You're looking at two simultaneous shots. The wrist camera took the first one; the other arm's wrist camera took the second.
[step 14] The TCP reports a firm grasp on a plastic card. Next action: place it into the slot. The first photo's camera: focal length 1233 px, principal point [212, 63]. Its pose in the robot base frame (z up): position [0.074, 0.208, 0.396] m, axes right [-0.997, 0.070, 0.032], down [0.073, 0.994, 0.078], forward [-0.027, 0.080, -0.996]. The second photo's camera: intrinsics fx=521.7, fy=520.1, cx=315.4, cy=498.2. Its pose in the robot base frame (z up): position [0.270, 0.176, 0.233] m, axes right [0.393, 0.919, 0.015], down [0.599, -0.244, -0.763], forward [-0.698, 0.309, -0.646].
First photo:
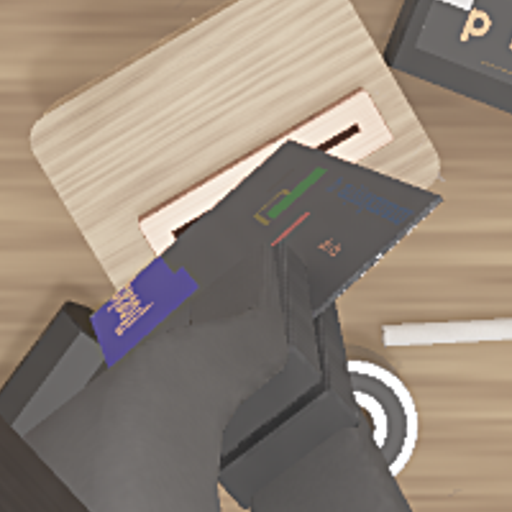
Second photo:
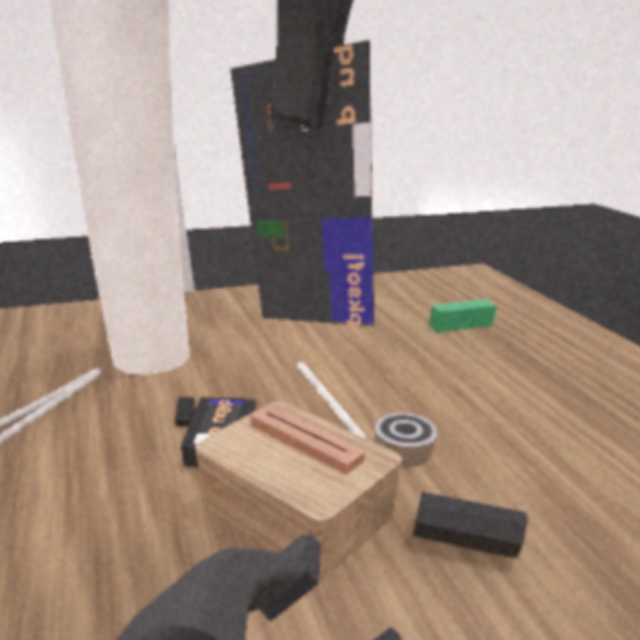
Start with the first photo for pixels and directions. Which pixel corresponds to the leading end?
[191, 227]

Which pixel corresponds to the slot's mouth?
[266, 181]

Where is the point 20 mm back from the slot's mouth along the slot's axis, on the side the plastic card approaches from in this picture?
[272, 195]

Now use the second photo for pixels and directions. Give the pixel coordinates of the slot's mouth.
[304, 431]

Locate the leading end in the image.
[315, 322]

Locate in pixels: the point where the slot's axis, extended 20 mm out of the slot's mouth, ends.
[305, 397]

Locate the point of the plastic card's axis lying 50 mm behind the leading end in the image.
[304, 182]

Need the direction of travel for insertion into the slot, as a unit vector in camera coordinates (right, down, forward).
[-0.02, 0.76, 0.65]

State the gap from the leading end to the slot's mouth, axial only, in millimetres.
66.7 mm

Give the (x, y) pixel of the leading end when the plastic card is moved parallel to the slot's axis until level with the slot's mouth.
[313, 453]

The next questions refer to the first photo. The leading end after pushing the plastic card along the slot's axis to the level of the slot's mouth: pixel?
[187, 173]

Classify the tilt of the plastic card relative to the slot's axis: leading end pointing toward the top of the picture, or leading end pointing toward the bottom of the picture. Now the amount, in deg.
Down, 3 degrees

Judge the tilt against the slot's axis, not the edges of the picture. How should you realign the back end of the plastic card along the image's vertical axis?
Tilt it down

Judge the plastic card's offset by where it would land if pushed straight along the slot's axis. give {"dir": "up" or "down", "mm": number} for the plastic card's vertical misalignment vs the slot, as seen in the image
{"dir": "up", "mm": 2.3}

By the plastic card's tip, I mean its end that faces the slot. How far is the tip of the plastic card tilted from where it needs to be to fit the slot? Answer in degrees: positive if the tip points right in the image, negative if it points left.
-9°

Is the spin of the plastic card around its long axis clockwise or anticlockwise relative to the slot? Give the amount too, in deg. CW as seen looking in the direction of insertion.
Anticlockwise, 10 degrees

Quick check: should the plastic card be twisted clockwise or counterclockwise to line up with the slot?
clockwise

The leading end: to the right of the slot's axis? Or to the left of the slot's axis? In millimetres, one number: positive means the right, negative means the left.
-20.2

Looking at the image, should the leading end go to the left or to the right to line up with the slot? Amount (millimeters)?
Right, 20.2 mm
